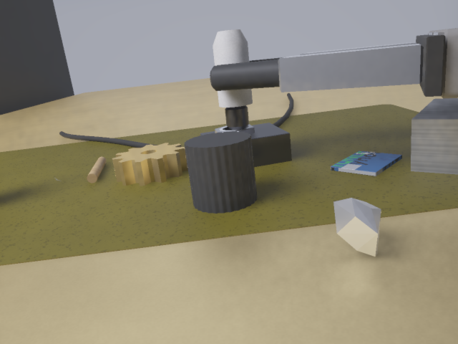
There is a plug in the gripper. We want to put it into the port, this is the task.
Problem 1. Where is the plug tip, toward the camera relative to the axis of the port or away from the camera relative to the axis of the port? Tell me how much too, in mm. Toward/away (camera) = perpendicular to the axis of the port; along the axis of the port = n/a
Hard to tell from this view: somewhere between 13 mm toward and 1 mm away. I'd look again from closer, or from another side.
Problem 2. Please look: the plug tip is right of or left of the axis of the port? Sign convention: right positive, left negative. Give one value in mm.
2
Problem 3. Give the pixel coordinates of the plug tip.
[238, 128]
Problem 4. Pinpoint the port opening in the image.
[234, 127]
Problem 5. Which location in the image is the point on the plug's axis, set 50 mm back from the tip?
[229, 40]
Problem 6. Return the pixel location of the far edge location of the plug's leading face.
[237, 126]
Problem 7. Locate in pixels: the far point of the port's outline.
[233, 125]
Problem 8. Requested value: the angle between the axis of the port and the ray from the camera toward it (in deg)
79°
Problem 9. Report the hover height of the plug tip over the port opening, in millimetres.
0 mm
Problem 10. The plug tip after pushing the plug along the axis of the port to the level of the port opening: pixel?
[238, 128]
